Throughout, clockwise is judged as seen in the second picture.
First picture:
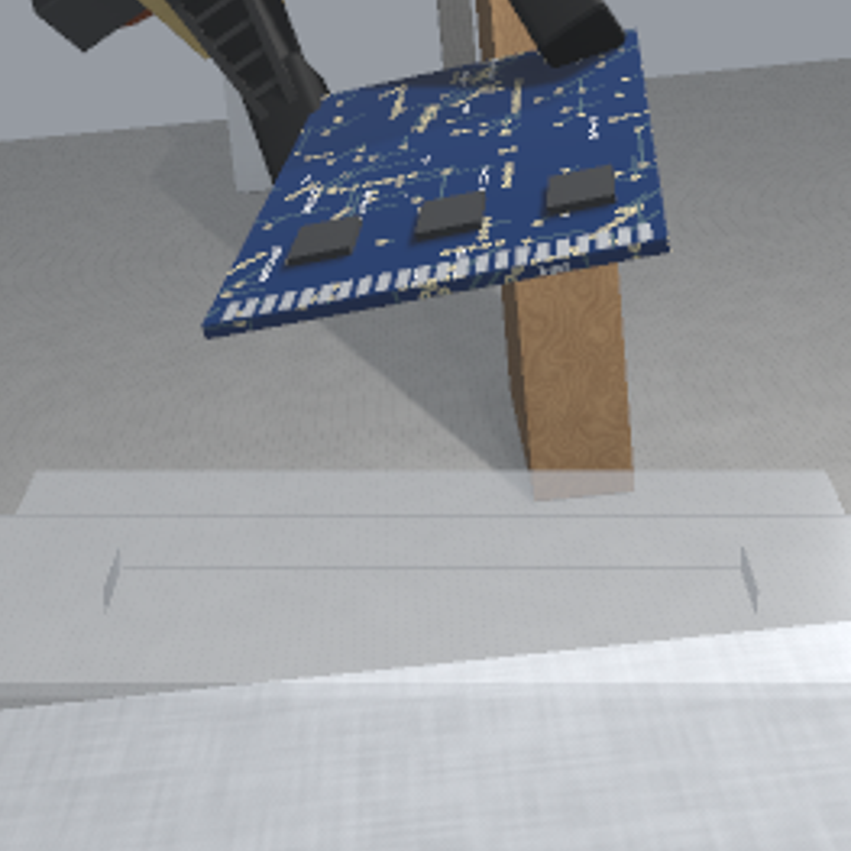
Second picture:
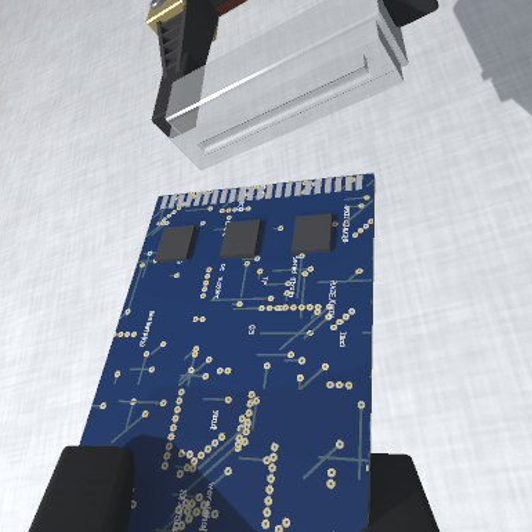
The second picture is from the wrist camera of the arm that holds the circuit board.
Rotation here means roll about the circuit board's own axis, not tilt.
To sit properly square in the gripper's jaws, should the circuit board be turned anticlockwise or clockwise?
Clockwise

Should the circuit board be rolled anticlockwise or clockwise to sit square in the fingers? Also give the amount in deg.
20° clockwise

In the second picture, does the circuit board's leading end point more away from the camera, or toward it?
Away
